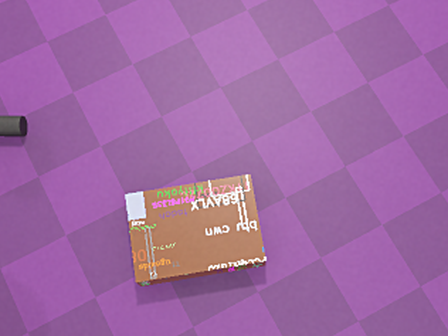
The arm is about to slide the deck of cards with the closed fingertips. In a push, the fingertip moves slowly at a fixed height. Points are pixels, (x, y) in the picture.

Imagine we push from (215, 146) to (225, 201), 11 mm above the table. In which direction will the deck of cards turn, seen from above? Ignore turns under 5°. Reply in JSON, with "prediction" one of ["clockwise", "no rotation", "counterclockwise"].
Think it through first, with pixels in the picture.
In the picture, it goes mostly down.
The center of mass is at (195, 230).
The push's line passes right of the center of mass.
Pushing down, right of the center of mass, turns it clockwise.
Answer: {"prediction": "clockwise"}
